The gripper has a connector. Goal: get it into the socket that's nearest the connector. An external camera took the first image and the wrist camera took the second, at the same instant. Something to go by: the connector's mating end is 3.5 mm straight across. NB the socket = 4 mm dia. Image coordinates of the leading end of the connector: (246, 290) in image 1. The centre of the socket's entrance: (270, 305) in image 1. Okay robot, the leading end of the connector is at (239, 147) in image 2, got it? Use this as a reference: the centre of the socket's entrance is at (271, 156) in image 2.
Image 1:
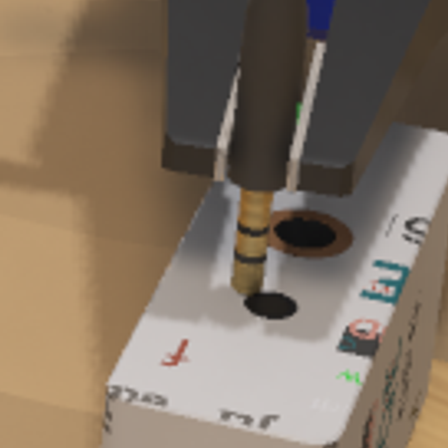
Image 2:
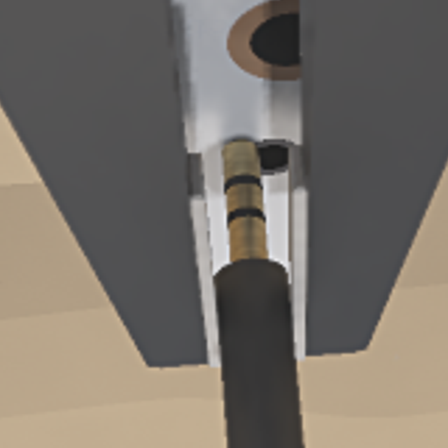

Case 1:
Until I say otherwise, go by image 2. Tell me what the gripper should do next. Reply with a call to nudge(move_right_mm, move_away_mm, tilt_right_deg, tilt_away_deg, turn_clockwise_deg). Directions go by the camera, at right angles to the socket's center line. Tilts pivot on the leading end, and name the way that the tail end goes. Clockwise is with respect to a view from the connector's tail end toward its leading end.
nudge(2.9, 2.2, 0, 0, 0)
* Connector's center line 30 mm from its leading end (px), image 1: (273, 45)
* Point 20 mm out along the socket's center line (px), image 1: (289, 143)
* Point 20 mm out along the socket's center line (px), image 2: (289, 343)
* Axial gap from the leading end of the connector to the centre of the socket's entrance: 0.2 mm
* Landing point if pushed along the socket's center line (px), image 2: (239, 145)
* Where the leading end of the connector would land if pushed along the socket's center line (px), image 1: (246, 291)
